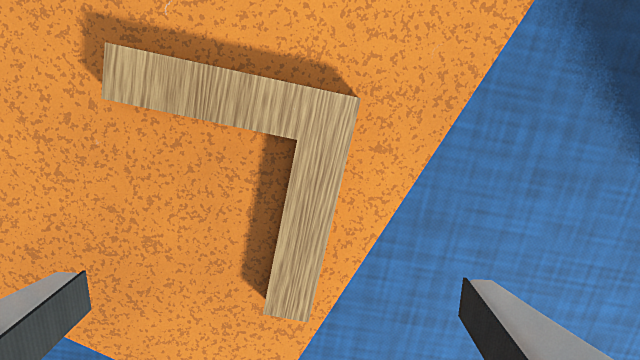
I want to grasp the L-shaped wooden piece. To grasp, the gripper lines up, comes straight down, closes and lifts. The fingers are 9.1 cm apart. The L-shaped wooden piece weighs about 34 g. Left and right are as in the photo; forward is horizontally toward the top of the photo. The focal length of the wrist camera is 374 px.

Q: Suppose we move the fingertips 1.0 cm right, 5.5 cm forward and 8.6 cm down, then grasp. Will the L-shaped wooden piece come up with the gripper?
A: No.

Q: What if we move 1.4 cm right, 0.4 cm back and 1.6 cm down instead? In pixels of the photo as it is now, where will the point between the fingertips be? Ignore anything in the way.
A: (330, 274)

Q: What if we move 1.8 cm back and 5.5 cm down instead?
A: (292, 258)

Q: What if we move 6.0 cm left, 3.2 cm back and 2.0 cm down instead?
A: (96, 349)

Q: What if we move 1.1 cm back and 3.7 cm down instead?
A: (288, 263)
